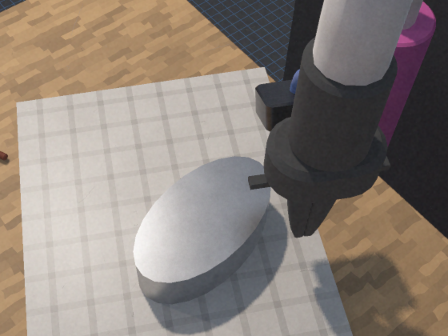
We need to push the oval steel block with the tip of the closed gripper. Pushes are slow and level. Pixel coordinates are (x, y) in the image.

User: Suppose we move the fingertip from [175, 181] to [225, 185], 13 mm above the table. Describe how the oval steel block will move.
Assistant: It slides, and turns clockwise by about 15° (seen from above).
